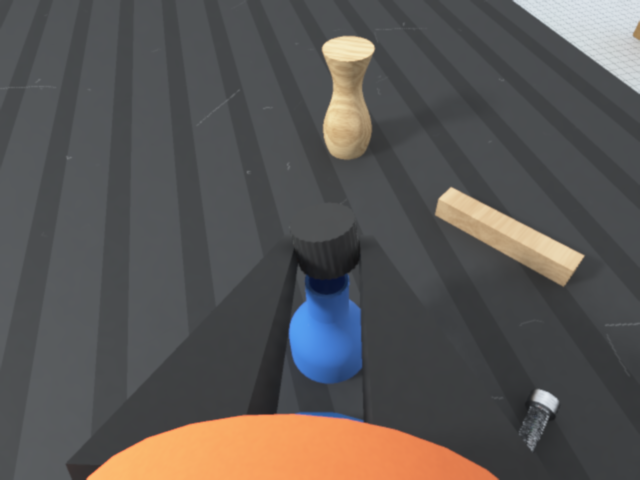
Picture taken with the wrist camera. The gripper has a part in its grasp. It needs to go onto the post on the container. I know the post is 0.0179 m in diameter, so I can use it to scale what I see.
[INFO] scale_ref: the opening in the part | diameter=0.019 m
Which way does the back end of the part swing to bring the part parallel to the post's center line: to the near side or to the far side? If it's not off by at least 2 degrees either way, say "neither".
Near side

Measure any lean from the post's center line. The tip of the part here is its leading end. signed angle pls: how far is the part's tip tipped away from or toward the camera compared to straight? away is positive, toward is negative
-11°

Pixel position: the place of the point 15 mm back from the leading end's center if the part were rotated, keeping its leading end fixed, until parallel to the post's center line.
(328, 232)

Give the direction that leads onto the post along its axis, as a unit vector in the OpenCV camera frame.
[0.04, 0.66, 0.75]

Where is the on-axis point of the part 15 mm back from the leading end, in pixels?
(323, 227)

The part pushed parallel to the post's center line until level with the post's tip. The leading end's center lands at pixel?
(329, 272)

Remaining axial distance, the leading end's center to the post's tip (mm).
9.3 mm

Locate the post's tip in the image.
(326, 279)

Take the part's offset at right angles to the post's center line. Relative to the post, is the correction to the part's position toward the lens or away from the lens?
Toward the lens

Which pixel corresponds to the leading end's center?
(329, 258)

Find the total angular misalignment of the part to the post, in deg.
13 degrees
